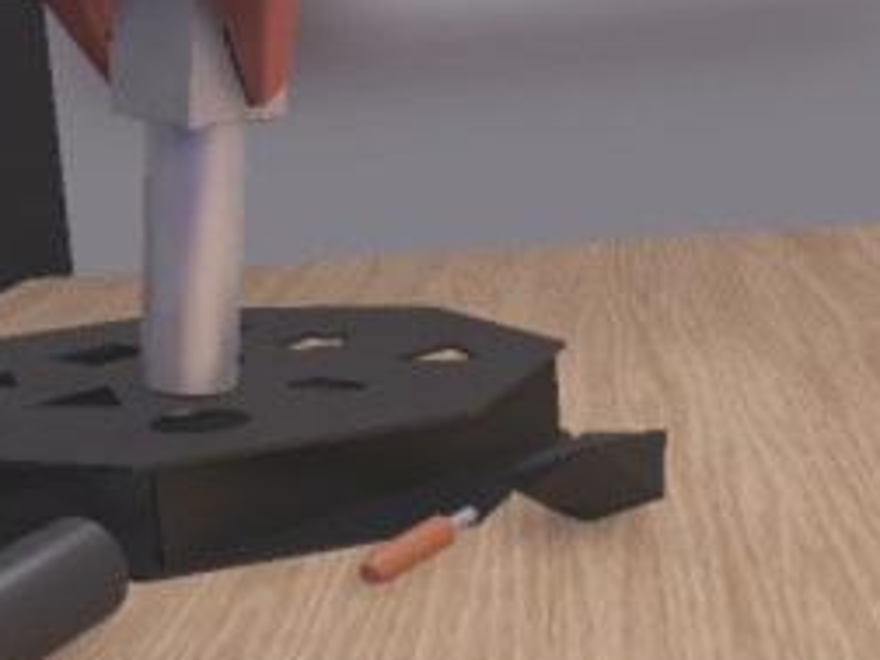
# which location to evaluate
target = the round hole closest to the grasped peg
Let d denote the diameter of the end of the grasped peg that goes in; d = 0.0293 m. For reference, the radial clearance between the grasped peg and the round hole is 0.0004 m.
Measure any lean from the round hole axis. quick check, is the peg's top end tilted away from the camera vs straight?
no
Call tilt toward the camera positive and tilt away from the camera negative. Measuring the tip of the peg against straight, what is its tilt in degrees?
-6°
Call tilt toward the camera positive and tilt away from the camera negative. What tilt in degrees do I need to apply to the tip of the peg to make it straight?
+6°
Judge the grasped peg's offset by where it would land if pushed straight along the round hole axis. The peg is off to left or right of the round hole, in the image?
Left
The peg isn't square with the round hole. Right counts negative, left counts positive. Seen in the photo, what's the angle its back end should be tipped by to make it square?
7°
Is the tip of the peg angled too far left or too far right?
Too far left
